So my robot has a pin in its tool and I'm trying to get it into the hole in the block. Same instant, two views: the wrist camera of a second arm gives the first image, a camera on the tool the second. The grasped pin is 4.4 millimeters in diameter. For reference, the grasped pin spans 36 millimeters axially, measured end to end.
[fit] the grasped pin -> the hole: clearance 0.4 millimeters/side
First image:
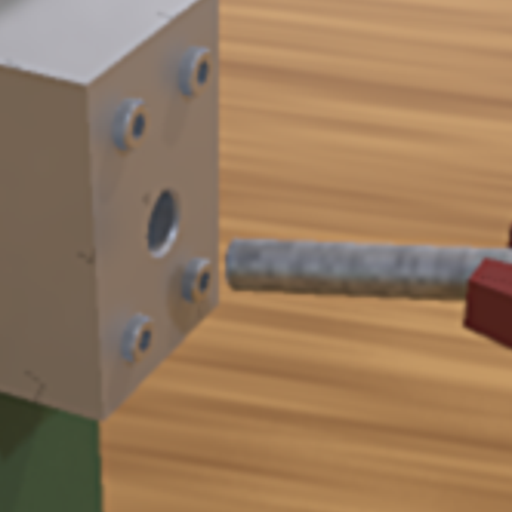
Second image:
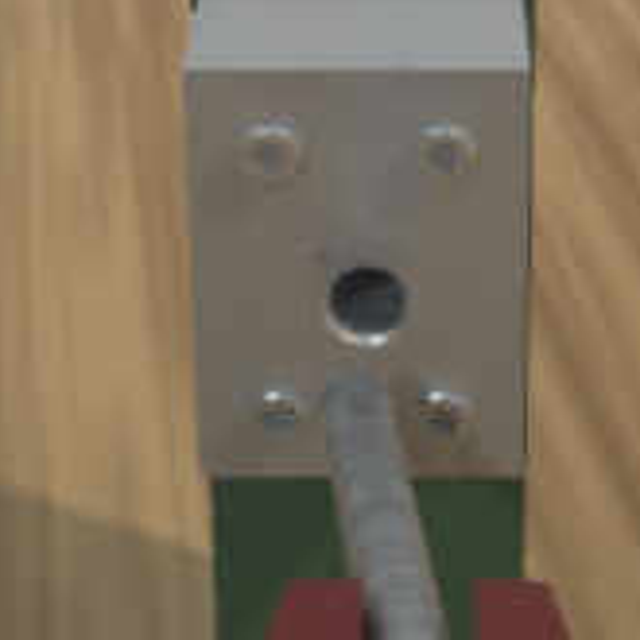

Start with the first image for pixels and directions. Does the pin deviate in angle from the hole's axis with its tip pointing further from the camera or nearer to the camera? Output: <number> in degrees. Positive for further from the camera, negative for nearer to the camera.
-3

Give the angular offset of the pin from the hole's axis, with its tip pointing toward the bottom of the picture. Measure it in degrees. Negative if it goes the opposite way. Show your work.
Tip at (232, 264)
10 mm back along its center line: (346, 269)
If it were straight, that would be at (341, 293)
The difference has a component of 24.2 px toward the top of the picture
At about 12.28 px/mm, that's 24.2 / 12.28 = 2.0 mm
Its tail end leans asin(2.0 / 10) = 12° that way, so its tip points toward the bottom of the picture
=> +12

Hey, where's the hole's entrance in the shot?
(164, 223)

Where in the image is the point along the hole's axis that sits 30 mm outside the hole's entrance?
(495, 309)

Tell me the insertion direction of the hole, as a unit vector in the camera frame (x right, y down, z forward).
[-0.90, -0.30, 0.33]

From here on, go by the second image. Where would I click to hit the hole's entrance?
(367, 306)

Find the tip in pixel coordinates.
(352, 398)

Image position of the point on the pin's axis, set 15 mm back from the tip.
(383, 541)

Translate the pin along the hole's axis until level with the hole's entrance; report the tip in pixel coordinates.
(356, 329)

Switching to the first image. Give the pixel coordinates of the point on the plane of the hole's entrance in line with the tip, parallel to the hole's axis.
(160, 245)

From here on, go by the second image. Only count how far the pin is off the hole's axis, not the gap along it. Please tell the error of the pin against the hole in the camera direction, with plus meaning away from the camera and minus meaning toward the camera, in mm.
+1.8 mm

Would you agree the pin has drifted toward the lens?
No
